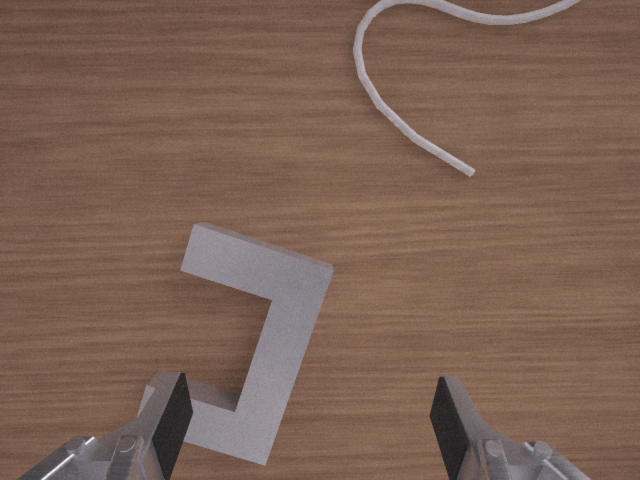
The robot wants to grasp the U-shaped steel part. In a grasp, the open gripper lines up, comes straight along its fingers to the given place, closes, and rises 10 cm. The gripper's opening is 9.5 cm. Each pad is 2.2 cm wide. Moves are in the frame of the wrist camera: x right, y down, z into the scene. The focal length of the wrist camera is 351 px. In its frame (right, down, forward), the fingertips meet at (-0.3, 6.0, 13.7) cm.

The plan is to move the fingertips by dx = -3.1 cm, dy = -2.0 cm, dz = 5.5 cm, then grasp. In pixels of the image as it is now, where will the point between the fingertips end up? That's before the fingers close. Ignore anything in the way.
(257, 314)

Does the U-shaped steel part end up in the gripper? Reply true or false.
true
